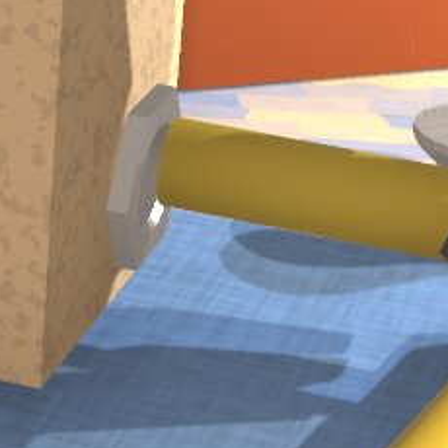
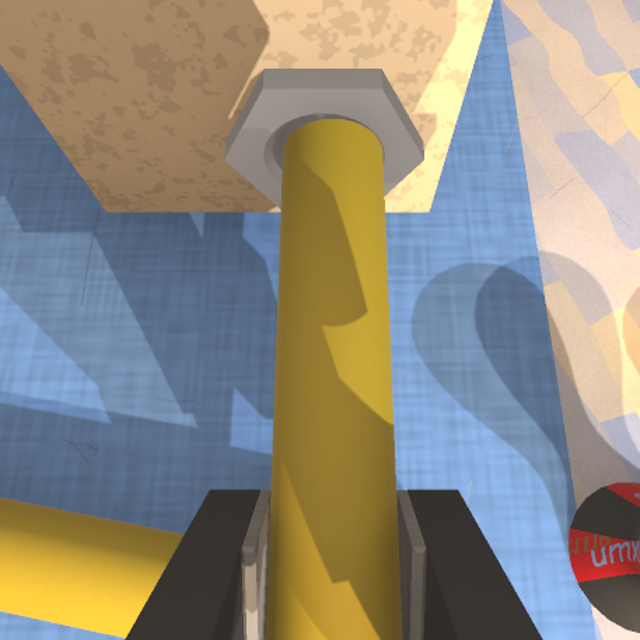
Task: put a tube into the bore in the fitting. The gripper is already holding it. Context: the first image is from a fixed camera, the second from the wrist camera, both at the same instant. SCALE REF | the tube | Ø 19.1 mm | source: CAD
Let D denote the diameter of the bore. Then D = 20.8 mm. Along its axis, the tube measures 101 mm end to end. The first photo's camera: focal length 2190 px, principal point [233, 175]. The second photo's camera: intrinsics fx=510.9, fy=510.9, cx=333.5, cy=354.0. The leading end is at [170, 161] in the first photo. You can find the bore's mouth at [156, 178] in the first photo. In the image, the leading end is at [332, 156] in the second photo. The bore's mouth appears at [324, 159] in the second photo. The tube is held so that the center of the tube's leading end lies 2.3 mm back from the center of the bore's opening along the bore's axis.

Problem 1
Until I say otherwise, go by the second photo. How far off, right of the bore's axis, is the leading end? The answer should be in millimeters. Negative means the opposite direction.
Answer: 1.7
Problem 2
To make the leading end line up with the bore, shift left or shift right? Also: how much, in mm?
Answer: 1.7 mm left
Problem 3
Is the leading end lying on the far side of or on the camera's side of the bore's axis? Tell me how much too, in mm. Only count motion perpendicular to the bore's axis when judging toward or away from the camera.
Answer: 3.8 mm to the camera's side
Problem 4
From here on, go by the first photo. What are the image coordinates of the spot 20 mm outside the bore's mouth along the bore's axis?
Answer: [247, 196]
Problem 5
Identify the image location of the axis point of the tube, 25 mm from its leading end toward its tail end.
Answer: [285, 183]
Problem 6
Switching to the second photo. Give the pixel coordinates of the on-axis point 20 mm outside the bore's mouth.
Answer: [323, 248]
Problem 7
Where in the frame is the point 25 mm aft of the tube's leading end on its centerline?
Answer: [333, 273]
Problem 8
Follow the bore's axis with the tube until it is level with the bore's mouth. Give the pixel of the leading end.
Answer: [332, 146]
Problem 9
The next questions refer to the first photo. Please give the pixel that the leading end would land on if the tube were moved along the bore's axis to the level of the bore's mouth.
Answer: [160, 159]
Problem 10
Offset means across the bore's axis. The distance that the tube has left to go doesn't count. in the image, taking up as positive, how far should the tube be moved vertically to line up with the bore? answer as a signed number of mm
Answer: -4.1 mm
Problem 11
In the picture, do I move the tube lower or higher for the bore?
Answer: Move it lower in the picture.
